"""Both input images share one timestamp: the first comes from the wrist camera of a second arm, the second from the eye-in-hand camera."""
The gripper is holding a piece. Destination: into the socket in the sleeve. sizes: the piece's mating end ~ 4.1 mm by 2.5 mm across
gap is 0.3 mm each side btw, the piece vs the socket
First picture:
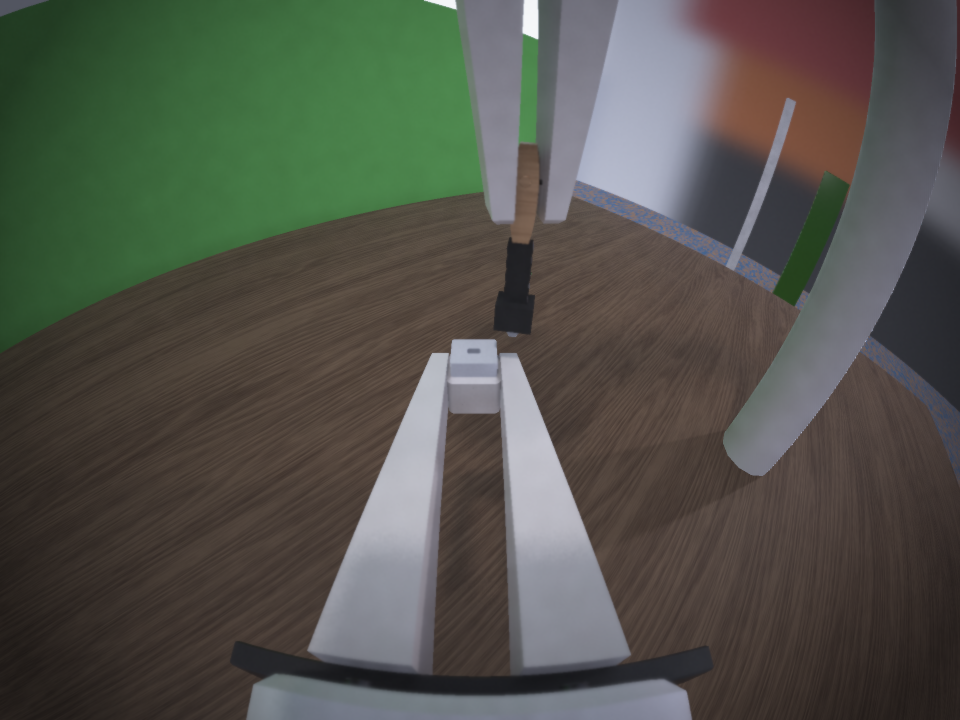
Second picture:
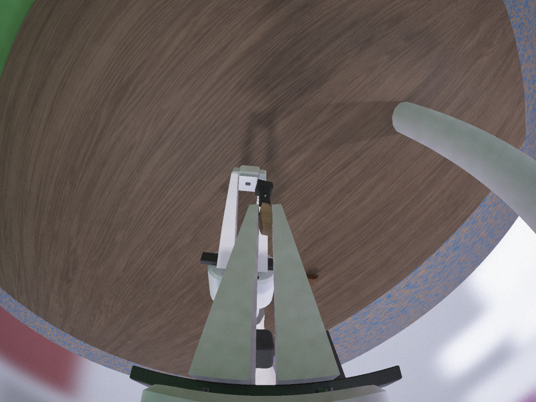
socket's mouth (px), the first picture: [473, 351]
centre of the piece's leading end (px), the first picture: [512, 335]
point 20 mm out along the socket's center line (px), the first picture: [473, 300]
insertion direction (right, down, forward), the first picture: [0.00, 0.79, 0.61]
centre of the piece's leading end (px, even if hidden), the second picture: [263, 183]
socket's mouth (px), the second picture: [247, 183]
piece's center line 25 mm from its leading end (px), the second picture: [264, 198]
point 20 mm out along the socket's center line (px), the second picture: [246, 194]
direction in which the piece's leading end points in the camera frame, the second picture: [-0.04, -0.52, 0.86]
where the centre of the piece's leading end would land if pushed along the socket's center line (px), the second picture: [263, 181]
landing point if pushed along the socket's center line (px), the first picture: [511, 344]
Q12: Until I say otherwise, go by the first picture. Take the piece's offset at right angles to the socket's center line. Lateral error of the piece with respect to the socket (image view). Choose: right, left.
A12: Right
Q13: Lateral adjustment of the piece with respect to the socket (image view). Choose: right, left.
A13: Left
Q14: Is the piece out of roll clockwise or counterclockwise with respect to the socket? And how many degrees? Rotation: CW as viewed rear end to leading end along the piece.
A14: Can't tell exactly from this view: somewhere between 22 degrees clockwise and 11 degrees counterclockwise. I'd look again from closer, or from another side.
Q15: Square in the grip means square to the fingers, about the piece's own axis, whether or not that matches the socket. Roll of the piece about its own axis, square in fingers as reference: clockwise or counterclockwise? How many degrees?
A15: Hard to tell from this view: somewhere between 37 degrees clockwise and 4 degrees clockwise. I'd look again from closer, or from another side.
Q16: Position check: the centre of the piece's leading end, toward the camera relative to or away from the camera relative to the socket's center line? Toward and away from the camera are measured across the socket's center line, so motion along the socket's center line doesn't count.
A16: away
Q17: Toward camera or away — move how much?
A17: 4.3 mm toward the camera.
